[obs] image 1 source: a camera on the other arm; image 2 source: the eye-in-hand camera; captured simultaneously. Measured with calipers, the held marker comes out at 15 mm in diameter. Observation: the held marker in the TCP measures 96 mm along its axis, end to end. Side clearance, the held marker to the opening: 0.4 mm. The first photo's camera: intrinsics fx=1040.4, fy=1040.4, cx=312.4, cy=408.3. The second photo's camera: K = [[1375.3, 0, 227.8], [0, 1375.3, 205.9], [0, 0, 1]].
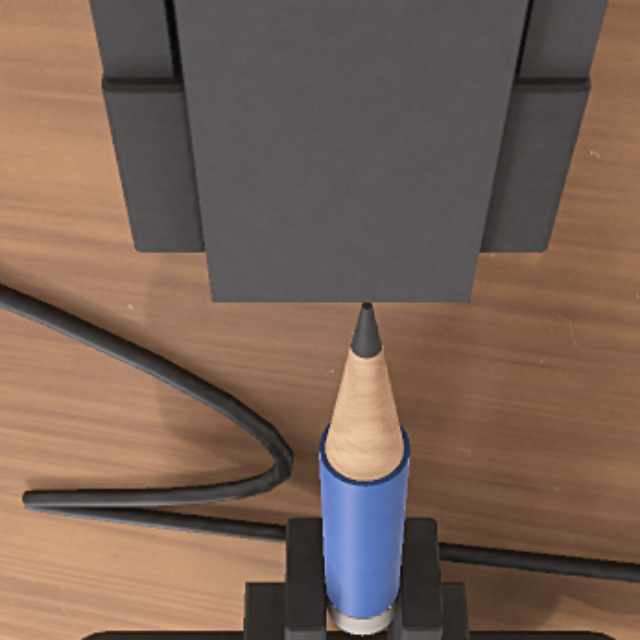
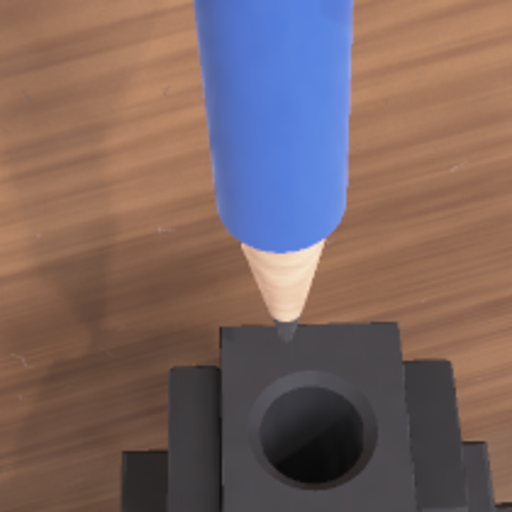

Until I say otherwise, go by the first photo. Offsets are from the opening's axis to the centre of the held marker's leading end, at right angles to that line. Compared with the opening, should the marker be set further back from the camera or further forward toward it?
Further forward

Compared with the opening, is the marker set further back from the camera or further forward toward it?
Further back

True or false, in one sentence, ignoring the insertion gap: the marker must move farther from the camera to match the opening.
False, it must not move farther from the camera.

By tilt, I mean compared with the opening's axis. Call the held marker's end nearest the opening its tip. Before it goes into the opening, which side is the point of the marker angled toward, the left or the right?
It's angled toward the left.

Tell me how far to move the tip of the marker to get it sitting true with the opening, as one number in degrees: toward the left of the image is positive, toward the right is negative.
-2°

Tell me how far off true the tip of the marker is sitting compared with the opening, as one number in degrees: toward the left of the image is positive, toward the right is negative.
2°

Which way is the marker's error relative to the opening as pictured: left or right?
Right

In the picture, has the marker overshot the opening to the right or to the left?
It has overshot to the right.
